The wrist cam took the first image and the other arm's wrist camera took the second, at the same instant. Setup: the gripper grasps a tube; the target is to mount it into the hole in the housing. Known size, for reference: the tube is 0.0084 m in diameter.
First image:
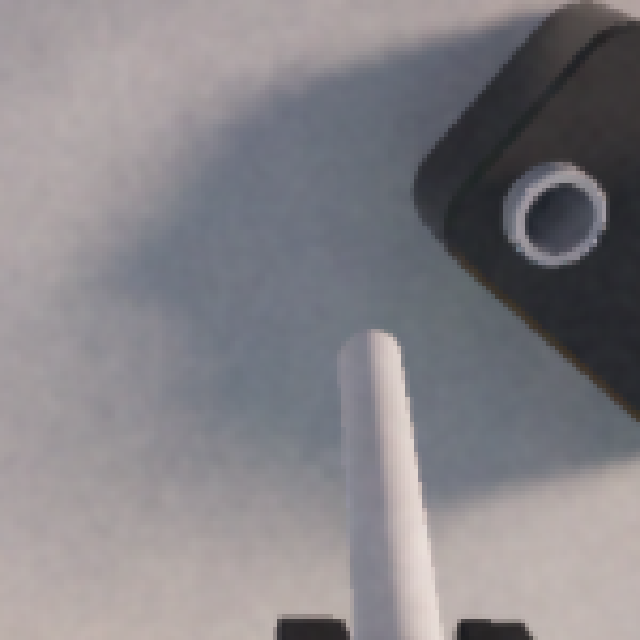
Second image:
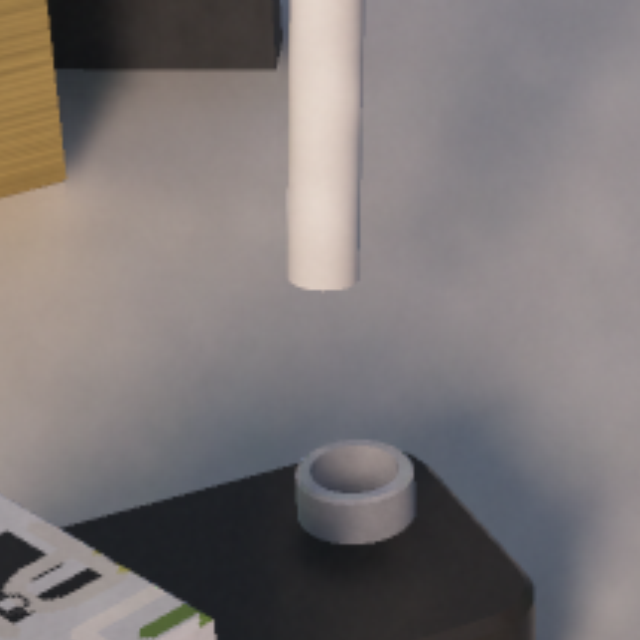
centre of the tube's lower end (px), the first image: [369, 359]
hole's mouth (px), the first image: [559, 219]
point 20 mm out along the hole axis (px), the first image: [601, 255]
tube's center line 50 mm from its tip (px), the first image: [382, 490]
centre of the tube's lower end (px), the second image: [323, 277]
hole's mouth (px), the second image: [354, 469]
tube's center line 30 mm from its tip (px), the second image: [326, 29]
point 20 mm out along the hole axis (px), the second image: [346, 309]
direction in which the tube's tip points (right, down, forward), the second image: [-0.07, 0.91, 0.41]
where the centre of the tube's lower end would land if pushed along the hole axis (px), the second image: [326, 330]
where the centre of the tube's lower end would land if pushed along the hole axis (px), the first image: [360, 344]
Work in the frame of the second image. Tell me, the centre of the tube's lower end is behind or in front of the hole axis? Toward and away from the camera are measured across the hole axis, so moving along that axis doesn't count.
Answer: behind
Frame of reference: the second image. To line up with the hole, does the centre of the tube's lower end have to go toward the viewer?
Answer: yes
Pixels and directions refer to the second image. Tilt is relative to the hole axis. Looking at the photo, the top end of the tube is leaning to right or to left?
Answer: right
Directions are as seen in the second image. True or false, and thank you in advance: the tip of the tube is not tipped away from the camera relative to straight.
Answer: True
